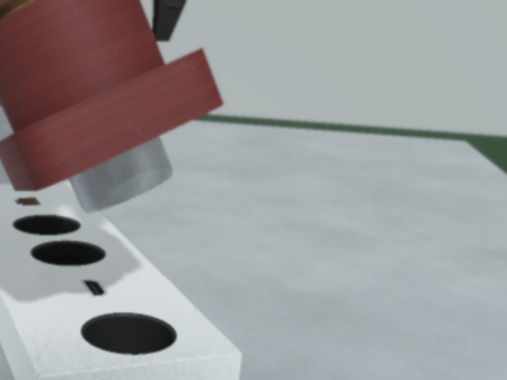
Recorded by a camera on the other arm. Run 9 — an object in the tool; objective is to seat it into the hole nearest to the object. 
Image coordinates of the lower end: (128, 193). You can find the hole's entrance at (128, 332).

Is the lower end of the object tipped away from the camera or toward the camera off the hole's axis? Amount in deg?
toward, 8°

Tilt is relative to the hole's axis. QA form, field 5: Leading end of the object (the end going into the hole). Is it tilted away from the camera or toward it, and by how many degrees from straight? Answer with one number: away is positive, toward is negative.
-8°

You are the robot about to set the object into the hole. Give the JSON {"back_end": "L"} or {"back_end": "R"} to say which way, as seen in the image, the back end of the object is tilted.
{"back_end": "L"}

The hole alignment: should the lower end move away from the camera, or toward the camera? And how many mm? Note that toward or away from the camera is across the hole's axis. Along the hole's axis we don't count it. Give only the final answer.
away, 2.4 mm
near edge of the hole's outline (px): (127, 353)
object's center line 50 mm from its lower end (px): (56, 24)
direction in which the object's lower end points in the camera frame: [0.40, 0.88, 0.25]
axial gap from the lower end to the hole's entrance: 45.8 mm
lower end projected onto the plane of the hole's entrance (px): (121, 335)
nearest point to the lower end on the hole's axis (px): (137, 191)
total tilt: 27°
